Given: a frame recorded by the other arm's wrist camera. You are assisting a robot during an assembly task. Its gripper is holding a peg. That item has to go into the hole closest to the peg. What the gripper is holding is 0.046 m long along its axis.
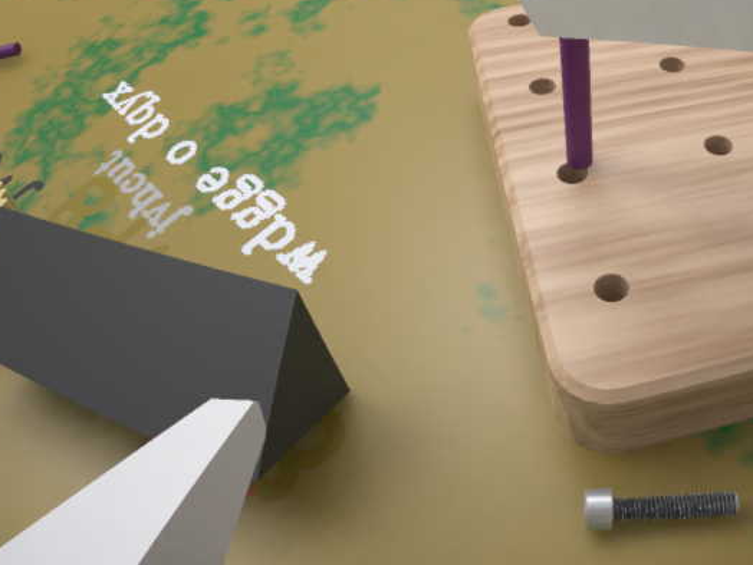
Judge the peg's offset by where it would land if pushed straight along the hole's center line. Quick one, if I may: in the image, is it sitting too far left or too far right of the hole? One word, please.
right
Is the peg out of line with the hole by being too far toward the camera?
No
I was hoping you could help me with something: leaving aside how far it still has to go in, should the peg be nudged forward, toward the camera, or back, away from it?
forward
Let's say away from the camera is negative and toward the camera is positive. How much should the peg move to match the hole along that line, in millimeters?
+2.8 mm
